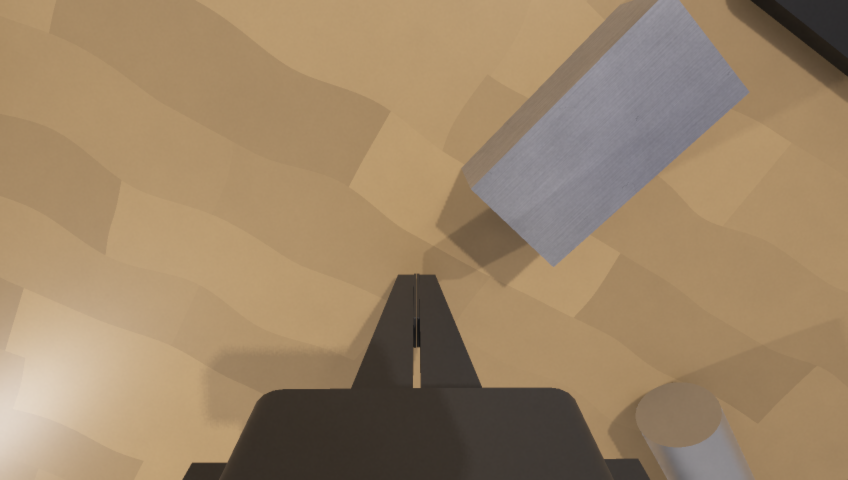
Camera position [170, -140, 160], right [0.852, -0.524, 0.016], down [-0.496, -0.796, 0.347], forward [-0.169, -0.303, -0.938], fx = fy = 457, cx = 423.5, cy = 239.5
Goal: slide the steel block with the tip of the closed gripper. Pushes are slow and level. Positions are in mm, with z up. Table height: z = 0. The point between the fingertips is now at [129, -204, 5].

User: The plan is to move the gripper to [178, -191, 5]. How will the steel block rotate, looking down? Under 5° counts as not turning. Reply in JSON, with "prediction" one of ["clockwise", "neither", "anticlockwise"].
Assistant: {"prediction": "neither"}

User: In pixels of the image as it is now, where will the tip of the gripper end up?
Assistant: [515, 191]
